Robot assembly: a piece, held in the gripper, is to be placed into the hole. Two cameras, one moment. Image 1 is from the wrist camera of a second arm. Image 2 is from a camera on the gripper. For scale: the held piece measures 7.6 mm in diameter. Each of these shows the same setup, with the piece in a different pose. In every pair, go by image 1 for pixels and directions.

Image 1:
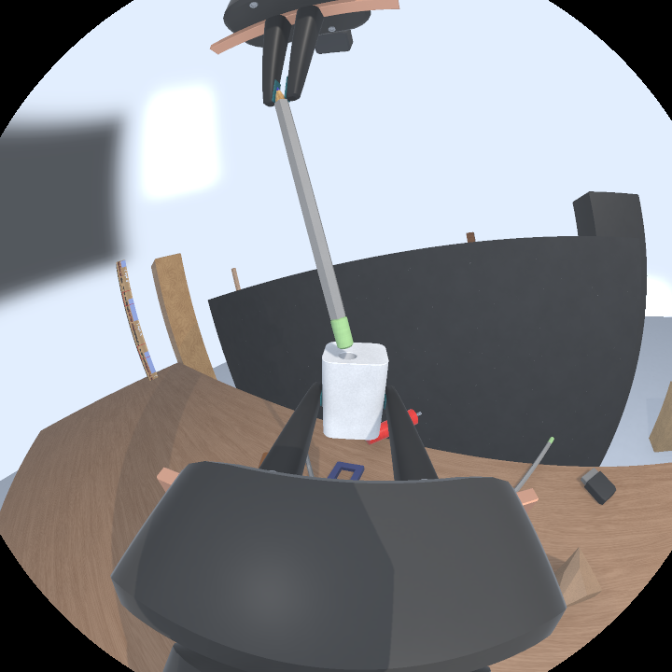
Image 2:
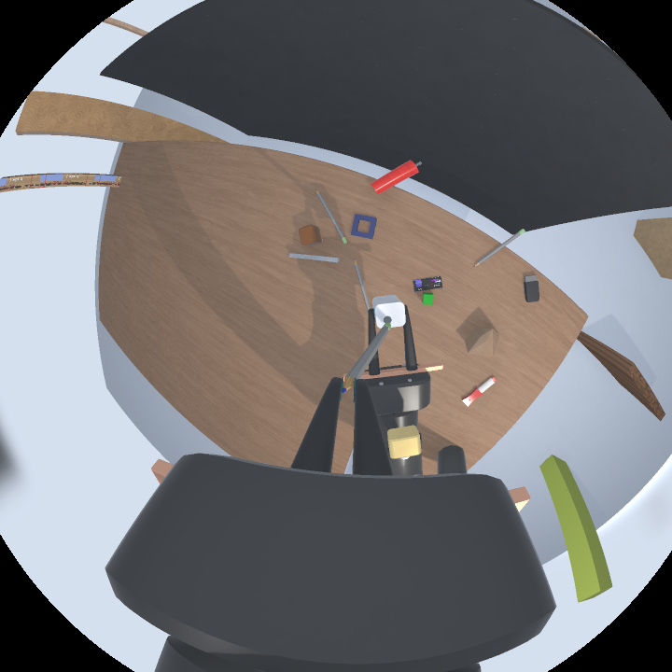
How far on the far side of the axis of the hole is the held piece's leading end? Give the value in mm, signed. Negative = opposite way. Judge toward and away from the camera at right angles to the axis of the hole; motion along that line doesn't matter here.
-4.1
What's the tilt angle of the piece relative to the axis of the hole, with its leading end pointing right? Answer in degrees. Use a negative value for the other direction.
16
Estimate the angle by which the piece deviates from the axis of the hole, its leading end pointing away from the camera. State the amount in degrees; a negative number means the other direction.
-4
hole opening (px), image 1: (347, 355)
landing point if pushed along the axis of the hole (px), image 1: (345, 359)

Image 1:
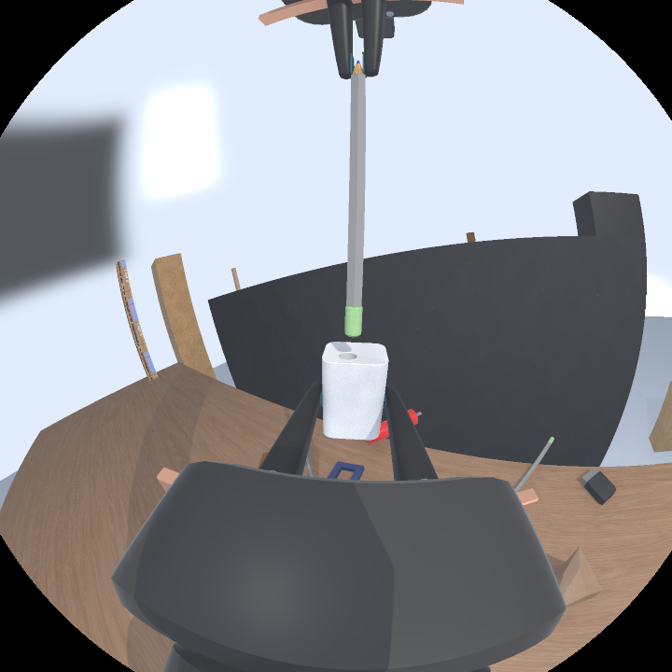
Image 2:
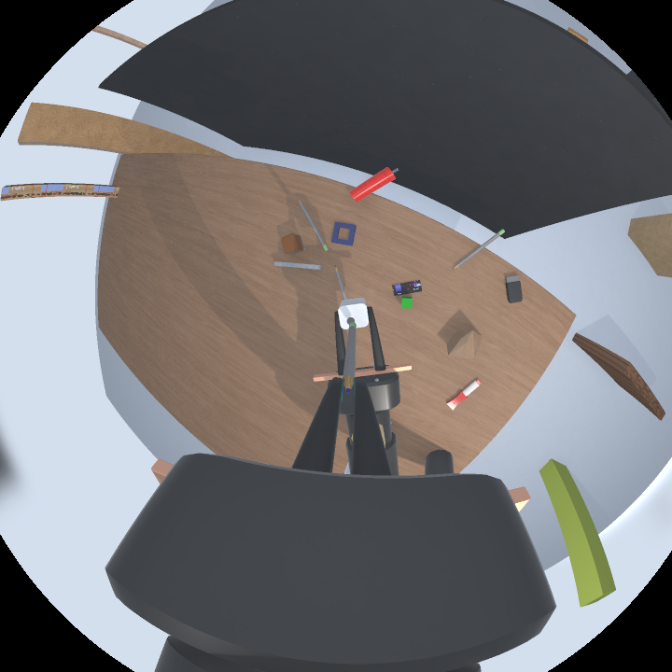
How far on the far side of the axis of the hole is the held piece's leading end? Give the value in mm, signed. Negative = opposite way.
-2.1
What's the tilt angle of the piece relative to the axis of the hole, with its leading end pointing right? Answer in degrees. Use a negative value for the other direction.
0
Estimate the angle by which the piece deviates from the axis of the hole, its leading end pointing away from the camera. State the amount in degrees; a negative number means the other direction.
0
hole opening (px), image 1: (347, 355)
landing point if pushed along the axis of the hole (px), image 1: (352, 357)

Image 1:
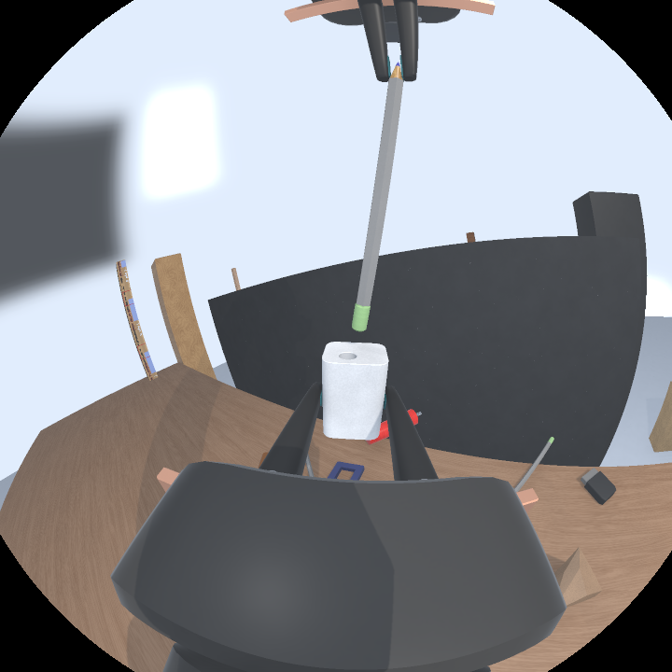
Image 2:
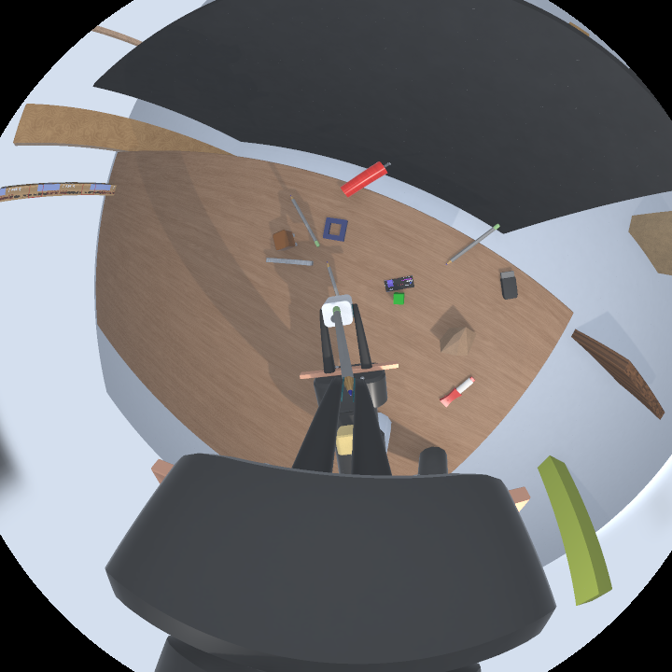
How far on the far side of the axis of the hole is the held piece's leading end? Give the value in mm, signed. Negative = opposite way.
12.0
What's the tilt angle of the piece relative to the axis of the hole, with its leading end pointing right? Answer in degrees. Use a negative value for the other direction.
-6
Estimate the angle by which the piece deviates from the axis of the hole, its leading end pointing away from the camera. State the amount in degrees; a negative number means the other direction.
8
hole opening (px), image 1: (347, 355)
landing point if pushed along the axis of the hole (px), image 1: (357, 346)

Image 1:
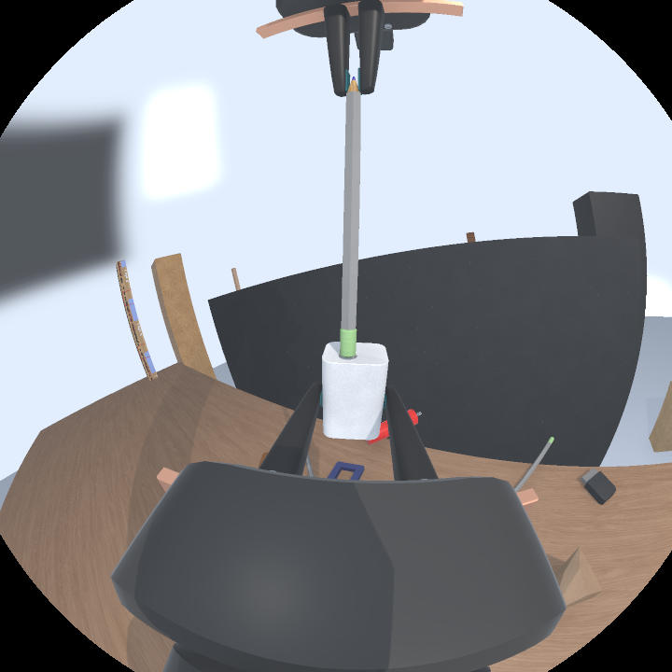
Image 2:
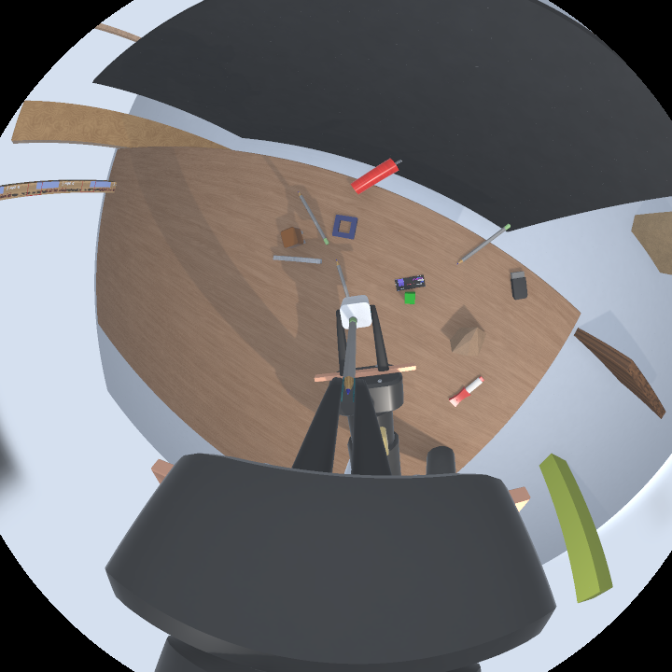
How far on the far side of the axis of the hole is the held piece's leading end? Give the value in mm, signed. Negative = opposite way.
0.0
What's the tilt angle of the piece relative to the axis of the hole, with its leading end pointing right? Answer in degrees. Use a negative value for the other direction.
0
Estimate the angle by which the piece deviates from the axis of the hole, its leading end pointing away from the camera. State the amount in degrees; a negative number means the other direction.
0
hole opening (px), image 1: (347, 355)
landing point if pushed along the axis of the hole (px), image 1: (347, 355)

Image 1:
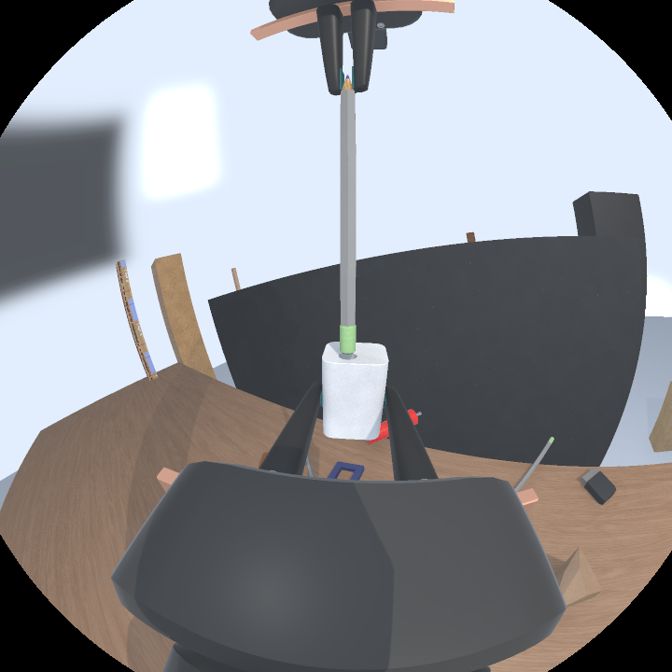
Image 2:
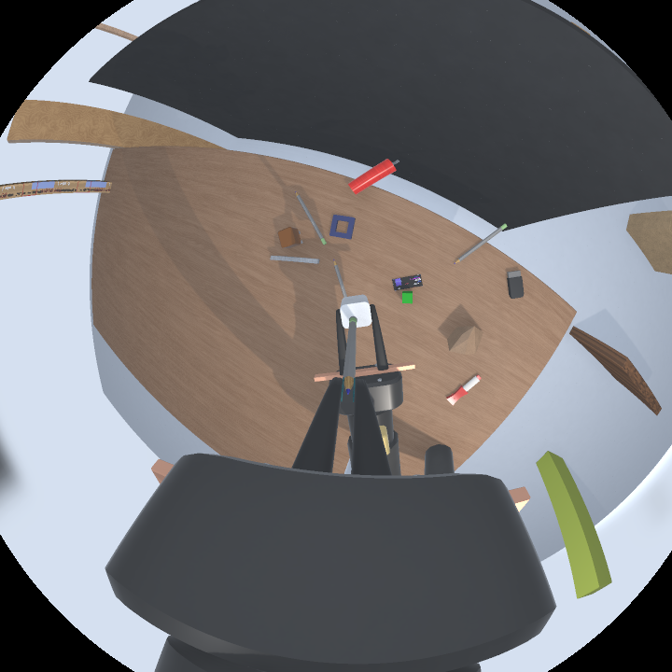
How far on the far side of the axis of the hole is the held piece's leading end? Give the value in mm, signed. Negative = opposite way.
0.0
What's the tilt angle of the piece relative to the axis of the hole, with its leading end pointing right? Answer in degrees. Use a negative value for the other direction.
1
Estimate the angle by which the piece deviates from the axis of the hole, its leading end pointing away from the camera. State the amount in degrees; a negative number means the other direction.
0
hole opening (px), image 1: (347, 355)
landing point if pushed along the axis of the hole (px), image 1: (347, 355)

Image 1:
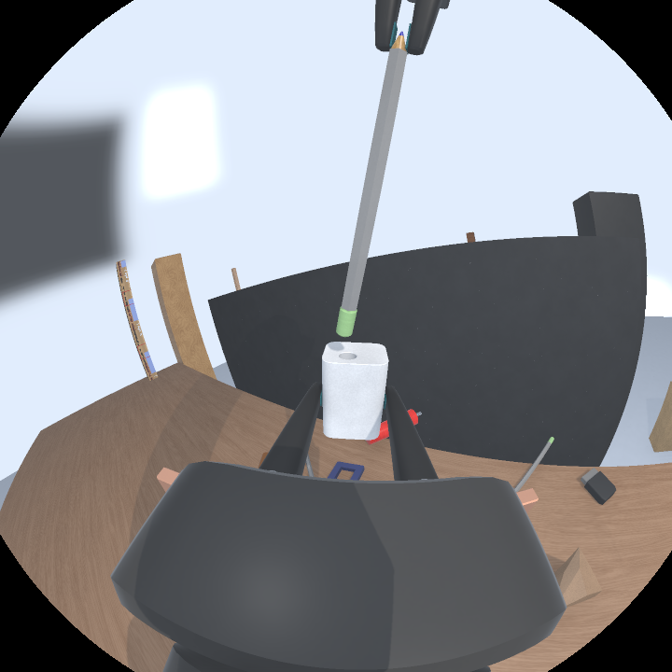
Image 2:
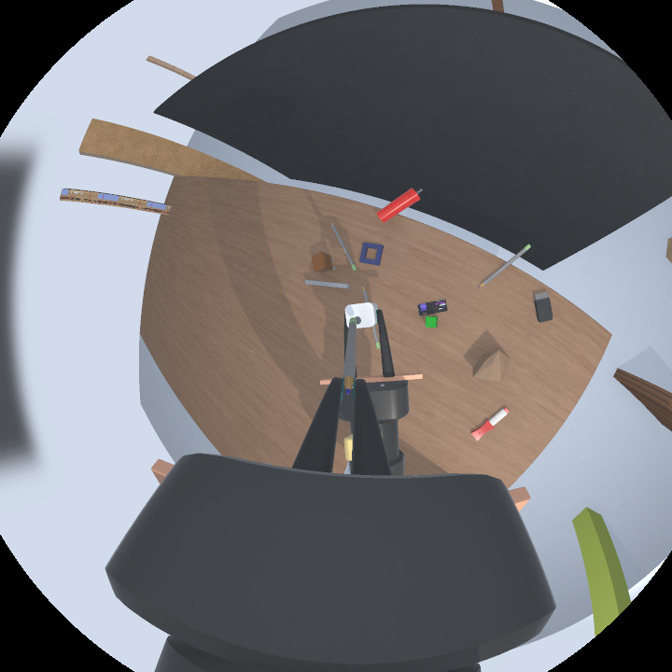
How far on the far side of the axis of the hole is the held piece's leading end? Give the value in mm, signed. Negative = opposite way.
0.7
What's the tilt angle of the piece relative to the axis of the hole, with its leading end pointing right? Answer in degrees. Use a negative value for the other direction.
-8
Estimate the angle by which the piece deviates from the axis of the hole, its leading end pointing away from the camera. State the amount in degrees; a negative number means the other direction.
13
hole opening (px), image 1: (347, 355)
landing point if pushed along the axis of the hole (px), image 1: (343, 354)
